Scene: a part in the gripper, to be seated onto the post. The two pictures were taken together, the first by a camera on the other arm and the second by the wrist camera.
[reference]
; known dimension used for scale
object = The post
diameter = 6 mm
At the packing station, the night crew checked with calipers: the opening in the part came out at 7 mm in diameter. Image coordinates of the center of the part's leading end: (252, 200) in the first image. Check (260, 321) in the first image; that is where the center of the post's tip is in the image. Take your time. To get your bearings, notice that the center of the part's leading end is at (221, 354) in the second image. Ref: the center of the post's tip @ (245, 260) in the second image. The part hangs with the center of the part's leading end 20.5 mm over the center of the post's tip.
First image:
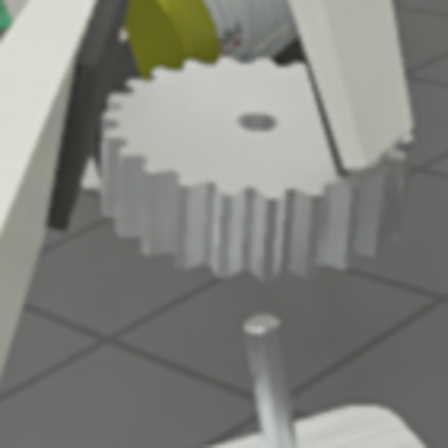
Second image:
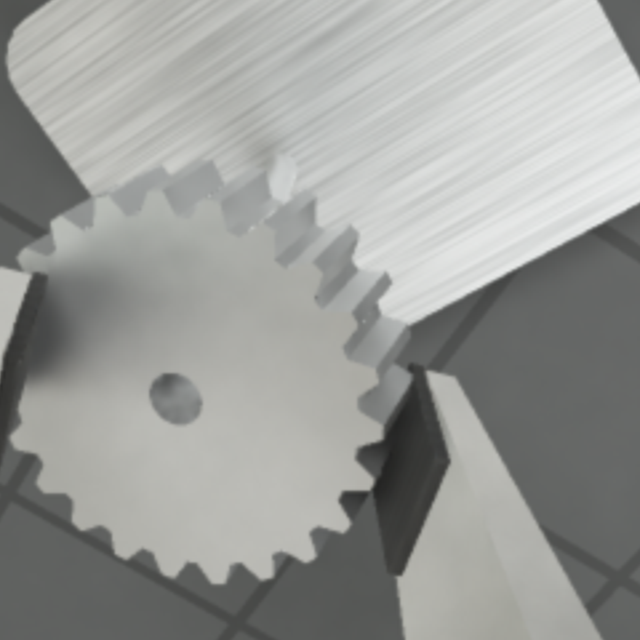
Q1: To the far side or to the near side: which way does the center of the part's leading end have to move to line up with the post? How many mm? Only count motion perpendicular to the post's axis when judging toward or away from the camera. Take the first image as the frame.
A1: 4.8 mm to the near side
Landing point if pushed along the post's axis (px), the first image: (269, 307)
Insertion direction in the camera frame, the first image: [0.11, 0.93, 0.34]
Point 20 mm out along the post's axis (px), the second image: (223, 317)
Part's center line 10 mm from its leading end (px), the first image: (255, 148)
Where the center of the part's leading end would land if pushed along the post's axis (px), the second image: (243, 293)
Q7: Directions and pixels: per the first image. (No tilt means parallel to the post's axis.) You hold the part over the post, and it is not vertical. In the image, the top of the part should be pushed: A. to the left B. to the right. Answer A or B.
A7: A
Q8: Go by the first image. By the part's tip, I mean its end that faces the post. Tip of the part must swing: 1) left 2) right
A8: 2
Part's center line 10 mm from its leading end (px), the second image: (191, 383)
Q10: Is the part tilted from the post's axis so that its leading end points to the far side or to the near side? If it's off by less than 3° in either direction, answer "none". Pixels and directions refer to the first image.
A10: Far side
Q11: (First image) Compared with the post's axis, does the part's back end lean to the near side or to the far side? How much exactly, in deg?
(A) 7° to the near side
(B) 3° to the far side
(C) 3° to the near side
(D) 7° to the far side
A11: A
